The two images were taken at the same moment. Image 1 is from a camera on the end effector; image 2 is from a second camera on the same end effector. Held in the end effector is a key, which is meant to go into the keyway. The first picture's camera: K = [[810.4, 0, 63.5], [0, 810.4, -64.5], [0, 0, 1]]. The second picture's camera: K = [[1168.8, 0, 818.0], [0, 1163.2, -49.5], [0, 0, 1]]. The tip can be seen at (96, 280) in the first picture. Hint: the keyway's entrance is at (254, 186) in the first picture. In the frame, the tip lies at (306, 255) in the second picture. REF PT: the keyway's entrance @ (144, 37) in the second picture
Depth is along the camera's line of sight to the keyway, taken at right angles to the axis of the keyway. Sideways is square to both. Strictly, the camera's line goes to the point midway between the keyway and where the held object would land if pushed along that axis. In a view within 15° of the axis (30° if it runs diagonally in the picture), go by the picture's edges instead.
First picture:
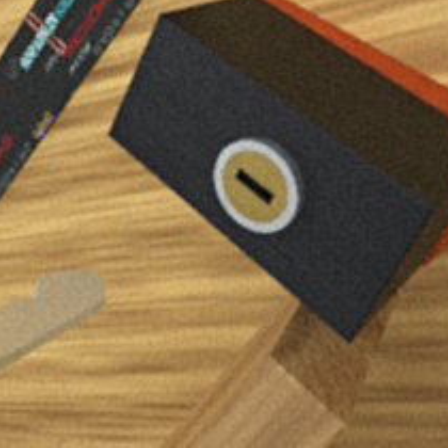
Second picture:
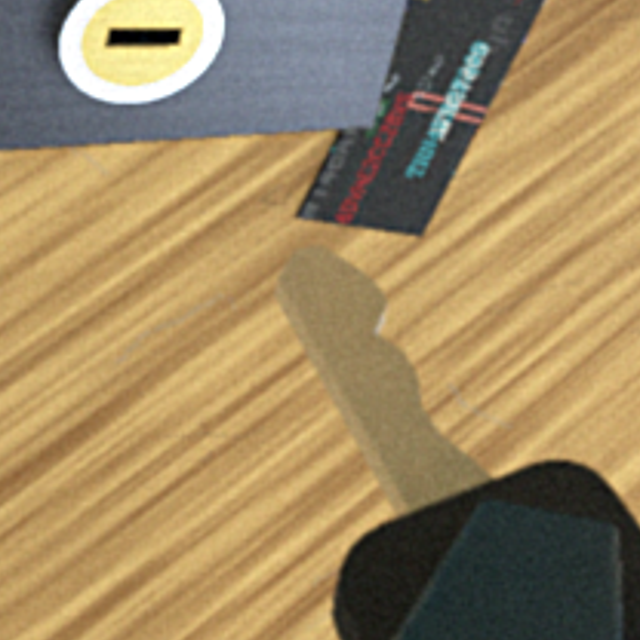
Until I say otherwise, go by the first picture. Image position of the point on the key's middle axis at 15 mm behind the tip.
(27, 316)
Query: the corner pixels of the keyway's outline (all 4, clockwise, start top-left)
(239, 167), (275, 195), (269, 205), (234, 177)
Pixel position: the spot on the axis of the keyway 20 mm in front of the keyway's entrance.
(197, 220)
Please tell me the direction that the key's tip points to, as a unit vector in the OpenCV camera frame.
[0.62, 0.02, 0.78]
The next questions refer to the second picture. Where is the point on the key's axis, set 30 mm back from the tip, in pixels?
(452, 497)
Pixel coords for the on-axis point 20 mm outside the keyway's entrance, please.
(204, 117)
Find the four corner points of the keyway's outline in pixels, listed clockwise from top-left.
(108, 27), (183, 27), (179, 46), (104, 47)
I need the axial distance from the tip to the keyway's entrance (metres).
0.047 m
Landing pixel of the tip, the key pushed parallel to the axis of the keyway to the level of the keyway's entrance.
(144, 37)
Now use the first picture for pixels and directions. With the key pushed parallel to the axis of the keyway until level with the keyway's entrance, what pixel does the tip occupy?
(254, 186)
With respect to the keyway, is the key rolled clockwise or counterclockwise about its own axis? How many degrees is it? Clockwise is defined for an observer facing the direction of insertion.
Counterclockwise, 6°
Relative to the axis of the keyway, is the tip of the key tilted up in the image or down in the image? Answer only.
Down
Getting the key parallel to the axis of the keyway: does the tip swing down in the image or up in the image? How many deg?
Up, 2°
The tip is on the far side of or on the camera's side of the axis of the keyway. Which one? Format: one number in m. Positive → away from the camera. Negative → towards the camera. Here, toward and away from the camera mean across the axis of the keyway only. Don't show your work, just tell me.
0.000
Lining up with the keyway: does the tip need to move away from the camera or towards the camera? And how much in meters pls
0.000 m
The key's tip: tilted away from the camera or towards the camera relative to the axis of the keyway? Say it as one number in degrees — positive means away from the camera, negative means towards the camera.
+5
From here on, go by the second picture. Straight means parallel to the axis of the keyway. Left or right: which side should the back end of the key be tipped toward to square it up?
Right
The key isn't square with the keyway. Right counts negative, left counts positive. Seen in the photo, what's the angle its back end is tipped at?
4°
